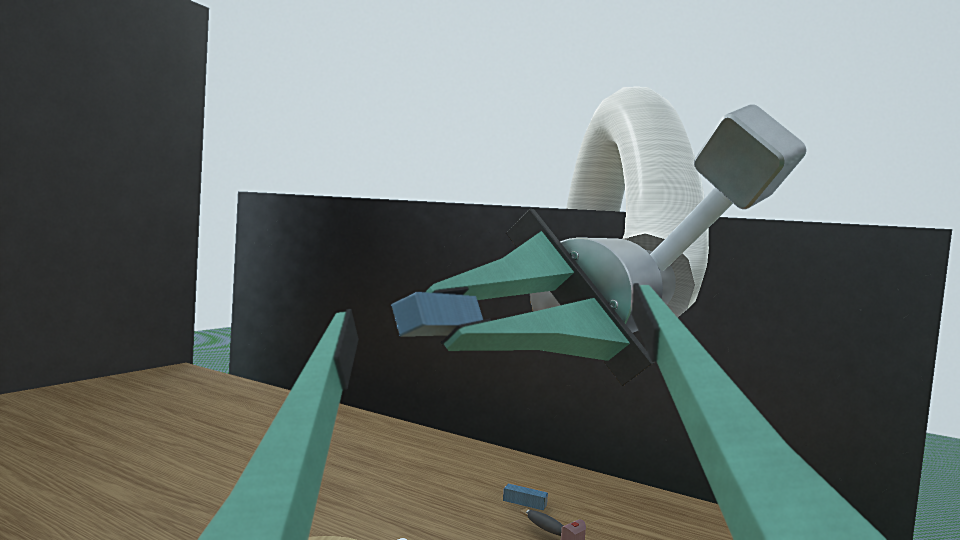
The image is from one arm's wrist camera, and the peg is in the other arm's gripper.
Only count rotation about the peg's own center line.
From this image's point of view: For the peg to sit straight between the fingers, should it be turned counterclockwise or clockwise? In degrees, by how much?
counterclockwise, 17.4°

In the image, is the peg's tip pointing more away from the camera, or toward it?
toward

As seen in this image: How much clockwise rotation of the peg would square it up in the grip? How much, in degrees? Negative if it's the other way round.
-17.4
